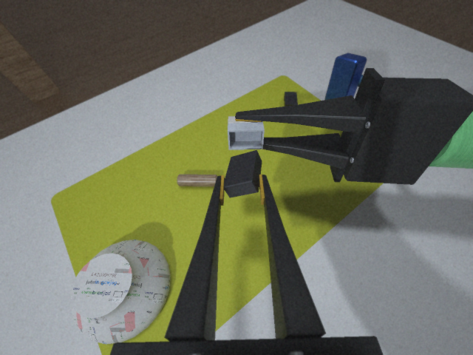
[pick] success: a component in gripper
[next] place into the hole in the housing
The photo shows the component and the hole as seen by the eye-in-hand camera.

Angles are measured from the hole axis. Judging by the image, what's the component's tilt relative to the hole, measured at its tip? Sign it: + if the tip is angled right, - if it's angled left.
9°

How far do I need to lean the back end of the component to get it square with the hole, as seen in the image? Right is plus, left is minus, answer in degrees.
9°

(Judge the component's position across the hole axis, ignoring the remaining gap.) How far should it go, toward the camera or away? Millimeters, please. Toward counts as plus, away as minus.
+5.2 mm

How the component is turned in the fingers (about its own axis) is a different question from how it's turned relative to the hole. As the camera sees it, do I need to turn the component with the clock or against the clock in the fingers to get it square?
with

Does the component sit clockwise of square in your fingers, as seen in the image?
No

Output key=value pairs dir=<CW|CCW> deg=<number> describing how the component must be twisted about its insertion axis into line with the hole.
dir=CW deg=23

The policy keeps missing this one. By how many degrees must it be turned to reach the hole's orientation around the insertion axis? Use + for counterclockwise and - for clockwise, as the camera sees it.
-23°

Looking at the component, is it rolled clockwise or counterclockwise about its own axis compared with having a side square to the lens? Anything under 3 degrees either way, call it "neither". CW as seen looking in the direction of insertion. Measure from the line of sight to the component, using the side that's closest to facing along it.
counterclockwise

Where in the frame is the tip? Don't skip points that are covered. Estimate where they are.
x=246, y=158

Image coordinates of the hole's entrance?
x=245, y=140

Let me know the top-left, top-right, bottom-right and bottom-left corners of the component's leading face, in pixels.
x=232, y=156, x=256, y=150, x=261, y=160, x=237, y=166

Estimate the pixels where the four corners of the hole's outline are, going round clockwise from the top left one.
x=229, y=132, x=262, y=131, x=261, y=148, x=230, y=148

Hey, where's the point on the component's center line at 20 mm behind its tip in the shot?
x=243, y=175

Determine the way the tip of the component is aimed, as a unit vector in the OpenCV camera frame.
[0.14, -0.69, 0.71]

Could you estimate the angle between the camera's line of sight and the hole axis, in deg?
34

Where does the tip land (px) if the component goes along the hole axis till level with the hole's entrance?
x=245, y=145
